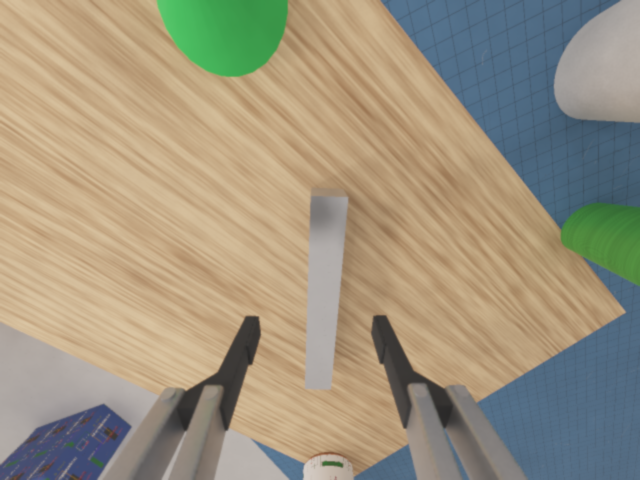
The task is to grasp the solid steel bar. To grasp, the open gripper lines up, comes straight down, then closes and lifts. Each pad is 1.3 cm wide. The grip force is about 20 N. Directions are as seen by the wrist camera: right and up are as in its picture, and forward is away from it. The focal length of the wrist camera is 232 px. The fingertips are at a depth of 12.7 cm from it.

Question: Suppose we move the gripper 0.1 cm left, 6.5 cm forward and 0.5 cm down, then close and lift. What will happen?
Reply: It's held firmly, and lifts cleanly.

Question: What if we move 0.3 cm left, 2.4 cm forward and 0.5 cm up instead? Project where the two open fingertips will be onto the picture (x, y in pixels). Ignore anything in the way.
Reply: [266, 303] and [359, 303]

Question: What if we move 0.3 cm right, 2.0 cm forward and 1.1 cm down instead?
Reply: [273, 330] and [369, 329]

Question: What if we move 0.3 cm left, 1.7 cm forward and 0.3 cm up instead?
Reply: [263, 310] and [361, 310]

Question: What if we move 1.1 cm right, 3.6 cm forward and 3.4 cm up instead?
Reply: [288, 258] and [375, 258]
